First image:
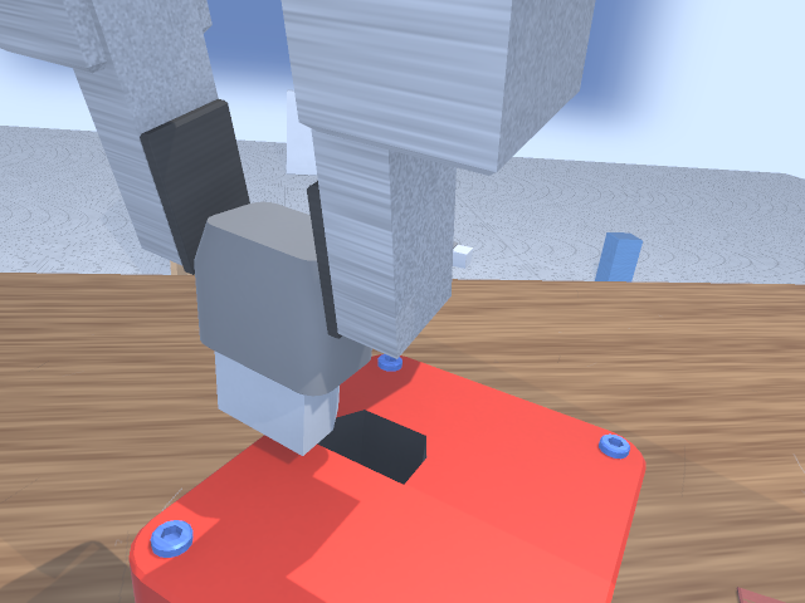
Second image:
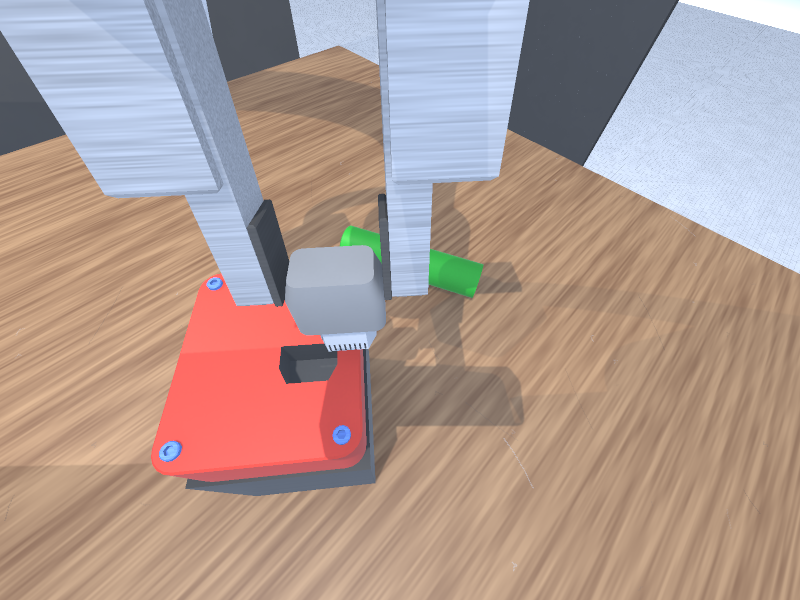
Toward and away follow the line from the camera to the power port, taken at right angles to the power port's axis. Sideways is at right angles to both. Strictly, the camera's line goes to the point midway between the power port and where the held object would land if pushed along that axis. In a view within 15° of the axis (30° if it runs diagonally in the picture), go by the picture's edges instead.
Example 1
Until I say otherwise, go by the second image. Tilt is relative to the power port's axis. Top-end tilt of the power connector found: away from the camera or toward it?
The top end is tilted 3.6° away from the camera.

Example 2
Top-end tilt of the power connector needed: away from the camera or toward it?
The top end needs tilting 3.6° toward the camera.

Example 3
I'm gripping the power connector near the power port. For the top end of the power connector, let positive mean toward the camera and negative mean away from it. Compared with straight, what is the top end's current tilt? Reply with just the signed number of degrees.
-3.6

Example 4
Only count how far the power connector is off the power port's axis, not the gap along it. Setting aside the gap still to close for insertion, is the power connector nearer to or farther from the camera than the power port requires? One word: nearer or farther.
farther

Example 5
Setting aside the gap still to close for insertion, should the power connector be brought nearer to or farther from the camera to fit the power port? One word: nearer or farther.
nearer

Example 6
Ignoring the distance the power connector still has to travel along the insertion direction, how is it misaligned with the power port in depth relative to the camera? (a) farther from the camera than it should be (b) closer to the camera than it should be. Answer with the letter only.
a

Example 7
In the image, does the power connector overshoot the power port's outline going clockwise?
Yes.

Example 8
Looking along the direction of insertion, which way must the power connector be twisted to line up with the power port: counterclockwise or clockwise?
counterclockwise

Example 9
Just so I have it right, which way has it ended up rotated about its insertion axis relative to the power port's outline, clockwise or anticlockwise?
Clockwise

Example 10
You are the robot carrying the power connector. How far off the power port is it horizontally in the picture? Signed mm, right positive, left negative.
+14.2 mm
